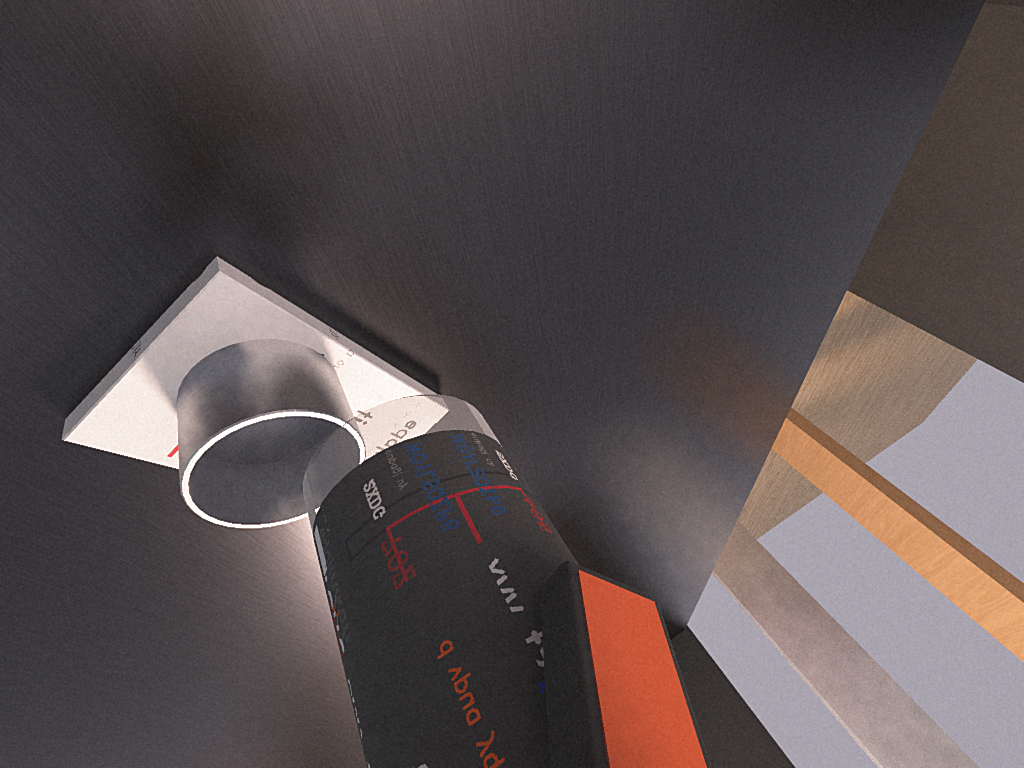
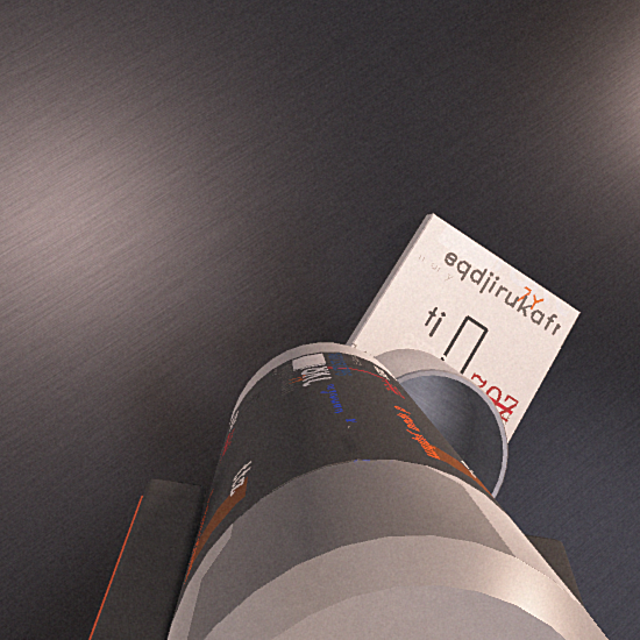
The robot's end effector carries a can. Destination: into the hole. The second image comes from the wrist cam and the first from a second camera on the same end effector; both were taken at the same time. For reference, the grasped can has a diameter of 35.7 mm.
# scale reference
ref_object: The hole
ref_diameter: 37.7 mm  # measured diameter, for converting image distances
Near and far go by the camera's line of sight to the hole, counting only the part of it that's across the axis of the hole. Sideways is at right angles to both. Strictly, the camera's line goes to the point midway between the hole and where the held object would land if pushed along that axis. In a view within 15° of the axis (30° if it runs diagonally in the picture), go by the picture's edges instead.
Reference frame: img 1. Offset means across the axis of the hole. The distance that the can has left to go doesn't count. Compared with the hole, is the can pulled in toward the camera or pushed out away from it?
Pulled in
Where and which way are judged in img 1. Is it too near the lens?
Yes
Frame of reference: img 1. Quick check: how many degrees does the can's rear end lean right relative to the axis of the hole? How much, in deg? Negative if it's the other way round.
-1
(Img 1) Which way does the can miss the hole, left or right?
right
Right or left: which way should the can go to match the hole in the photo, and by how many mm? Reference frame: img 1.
Left, 23.3 mm
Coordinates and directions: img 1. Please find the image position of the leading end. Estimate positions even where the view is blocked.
[400, 459]
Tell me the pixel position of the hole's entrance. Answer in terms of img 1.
[282, 473]
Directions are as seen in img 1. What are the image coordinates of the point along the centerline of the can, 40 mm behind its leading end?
[490, 665]
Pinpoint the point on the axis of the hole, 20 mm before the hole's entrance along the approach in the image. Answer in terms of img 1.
[297, 541]
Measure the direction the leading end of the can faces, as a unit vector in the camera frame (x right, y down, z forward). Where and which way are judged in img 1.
[-0.47, -0.62, 0.63]
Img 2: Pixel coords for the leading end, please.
[321, 432]
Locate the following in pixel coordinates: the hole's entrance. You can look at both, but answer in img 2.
[430, 453]
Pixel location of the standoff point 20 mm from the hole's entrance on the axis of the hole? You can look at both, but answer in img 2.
[456, 488]
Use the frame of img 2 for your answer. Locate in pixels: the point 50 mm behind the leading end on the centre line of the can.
[355, 599]
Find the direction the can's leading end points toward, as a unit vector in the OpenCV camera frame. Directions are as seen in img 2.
[-0.13, 0.09, 0.99]
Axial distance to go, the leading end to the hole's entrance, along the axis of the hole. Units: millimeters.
26.3 mm
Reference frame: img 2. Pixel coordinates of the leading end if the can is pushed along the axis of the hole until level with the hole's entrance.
[313, 396]
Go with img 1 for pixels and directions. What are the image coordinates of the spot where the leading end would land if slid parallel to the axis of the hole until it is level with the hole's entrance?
[362, 376]
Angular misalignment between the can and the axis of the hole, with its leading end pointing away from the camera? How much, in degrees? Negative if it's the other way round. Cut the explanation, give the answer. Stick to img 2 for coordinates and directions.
-1
